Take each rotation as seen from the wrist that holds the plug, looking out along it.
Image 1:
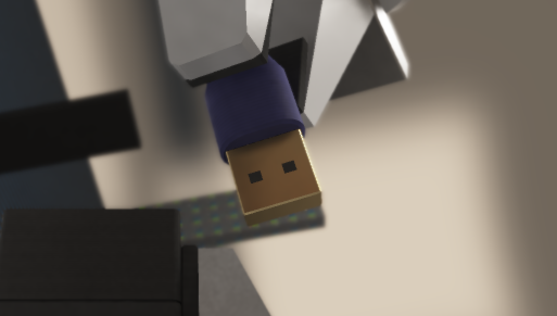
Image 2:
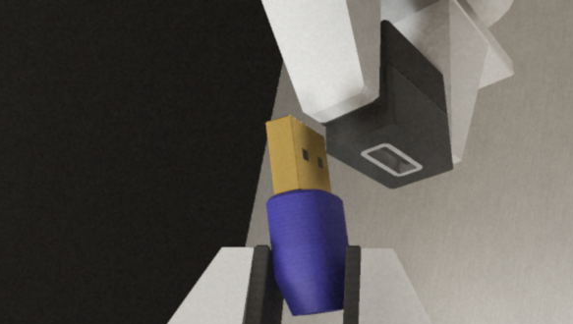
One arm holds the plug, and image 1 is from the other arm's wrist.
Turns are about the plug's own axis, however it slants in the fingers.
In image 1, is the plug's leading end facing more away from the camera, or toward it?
toward
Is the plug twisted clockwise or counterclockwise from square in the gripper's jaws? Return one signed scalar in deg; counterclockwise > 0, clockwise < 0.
19
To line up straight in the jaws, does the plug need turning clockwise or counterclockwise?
clockwise
